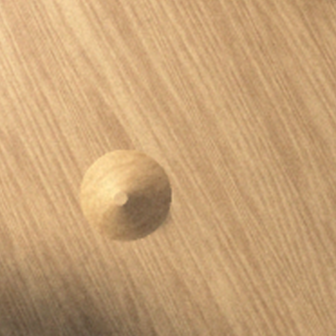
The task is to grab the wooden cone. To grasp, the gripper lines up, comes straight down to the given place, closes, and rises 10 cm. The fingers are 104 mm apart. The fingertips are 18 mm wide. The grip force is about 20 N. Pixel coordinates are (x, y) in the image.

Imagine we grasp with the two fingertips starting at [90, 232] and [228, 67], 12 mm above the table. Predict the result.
It slips out of the fingers as they lift.
